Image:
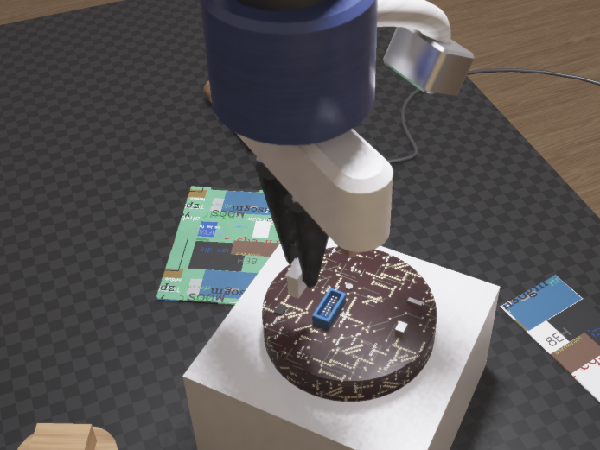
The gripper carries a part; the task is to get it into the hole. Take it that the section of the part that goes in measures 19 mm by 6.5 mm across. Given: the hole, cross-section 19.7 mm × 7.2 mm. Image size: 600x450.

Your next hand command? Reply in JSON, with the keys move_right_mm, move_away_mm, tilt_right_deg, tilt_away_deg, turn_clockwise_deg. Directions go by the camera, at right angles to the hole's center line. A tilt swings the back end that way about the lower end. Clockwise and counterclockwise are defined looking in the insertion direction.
{"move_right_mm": 15.3, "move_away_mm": 7.9, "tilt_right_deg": 0, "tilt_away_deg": 0, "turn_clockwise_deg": 0}
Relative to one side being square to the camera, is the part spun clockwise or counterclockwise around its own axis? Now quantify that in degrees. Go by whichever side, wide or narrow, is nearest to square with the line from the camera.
Clockwise, 29 degrees
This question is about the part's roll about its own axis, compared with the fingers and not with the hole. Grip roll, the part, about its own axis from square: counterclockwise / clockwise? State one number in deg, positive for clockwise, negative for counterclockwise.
-32
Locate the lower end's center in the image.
x=301, y=285
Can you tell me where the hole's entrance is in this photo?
x=329, y=304
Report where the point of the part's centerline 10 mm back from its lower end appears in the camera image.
x=300, y=272
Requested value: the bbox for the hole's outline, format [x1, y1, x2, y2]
[315, 290, 342, 318]
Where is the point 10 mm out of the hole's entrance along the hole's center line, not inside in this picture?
x=329, y=292
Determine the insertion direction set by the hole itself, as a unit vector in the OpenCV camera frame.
[0.00, 0.75, 0.66]
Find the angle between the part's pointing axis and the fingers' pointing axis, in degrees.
0 degrees
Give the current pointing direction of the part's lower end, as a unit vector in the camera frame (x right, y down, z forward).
[0.00, 0.75, 0.66]
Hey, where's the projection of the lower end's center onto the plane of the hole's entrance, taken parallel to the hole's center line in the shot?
x=302, y=315
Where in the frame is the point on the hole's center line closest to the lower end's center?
x=328, y=273
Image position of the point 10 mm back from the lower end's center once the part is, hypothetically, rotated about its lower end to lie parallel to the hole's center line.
x=300, y=272
